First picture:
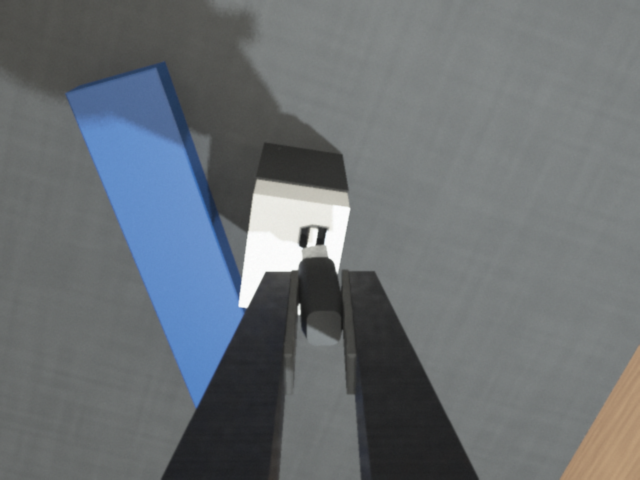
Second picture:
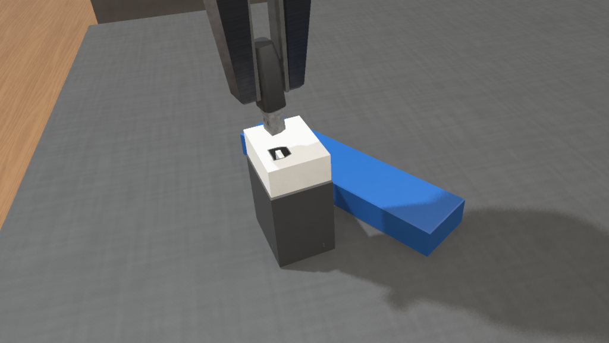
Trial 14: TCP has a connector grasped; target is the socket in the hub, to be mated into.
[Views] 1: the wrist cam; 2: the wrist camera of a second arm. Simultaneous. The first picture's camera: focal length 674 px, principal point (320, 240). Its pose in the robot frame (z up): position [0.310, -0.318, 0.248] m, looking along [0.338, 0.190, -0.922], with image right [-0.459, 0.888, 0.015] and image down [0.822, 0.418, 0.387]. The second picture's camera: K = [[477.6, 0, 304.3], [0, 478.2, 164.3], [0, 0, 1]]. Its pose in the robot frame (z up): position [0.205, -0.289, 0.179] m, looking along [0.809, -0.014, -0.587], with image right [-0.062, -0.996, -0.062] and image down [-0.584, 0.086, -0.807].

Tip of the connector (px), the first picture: (313, 257)
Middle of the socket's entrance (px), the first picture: (312, 239)
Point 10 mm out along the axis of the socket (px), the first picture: (312, 252)
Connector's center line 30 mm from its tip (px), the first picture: (321, 308)
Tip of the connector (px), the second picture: (275, 129)
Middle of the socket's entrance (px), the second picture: (279, 152)
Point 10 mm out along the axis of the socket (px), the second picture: (277, 133)
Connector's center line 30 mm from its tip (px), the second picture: (264, 65)
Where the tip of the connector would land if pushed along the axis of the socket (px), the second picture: (278, 151)
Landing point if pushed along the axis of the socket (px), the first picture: (313, 242)

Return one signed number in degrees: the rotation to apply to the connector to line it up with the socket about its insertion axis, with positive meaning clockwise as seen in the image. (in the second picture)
9.2

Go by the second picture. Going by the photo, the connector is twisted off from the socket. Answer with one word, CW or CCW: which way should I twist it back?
CW

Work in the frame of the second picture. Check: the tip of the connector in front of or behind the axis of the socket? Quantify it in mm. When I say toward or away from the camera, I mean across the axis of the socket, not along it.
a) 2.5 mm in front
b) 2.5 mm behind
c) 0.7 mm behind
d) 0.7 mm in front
c

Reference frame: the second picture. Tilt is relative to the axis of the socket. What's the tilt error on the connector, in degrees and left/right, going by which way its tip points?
2.9° right

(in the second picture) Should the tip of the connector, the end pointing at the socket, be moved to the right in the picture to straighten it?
No

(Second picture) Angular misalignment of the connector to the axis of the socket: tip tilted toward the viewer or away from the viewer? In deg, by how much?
Away, 0.9 degrees

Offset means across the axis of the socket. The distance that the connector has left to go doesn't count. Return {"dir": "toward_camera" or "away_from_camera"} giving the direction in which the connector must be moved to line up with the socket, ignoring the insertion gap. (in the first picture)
{"dir": "toward_camera"}

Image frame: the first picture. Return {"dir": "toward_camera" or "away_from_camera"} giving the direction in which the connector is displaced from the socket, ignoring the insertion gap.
{"dir": "away_from_camera"}
